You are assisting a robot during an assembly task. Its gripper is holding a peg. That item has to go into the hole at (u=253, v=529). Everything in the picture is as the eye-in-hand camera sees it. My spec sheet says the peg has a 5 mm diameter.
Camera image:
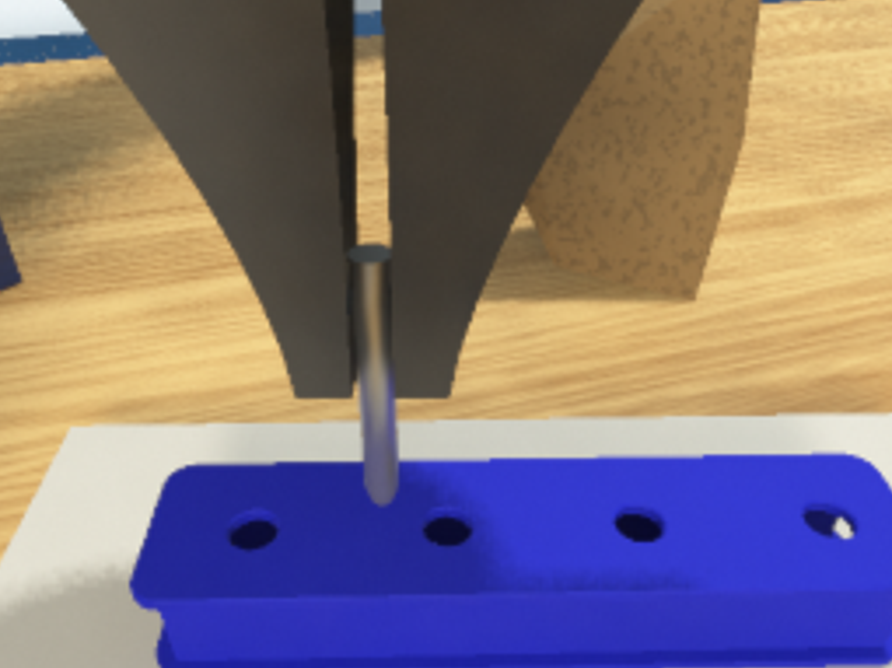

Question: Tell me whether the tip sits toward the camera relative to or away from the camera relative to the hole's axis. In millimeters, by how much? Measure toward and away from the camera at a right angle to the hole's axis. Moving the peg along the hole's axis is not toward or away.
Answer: away, 0.8 mm
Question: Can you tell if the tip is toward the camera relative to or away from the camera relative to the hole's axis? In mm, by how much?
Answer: away, 0.8 mm
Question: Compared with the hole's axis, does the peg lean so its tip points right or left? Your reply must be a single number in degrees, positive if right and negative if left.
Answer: 0
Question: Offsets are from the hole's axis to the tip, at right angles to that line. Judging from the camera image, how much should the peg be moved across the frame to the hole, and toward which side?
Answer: 18.6 mm toward the left
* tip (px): (382, 496)
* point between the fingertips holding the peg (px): (376, 376)
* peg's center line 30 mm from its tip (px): (373, 320)
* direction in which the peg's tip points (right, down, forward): [0.00, 0.79, 0.62]
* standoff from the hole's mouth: 1.9 mm
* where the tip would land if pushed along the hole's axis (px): (383, 505)
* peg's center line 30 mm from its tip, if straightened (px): (373, 320)
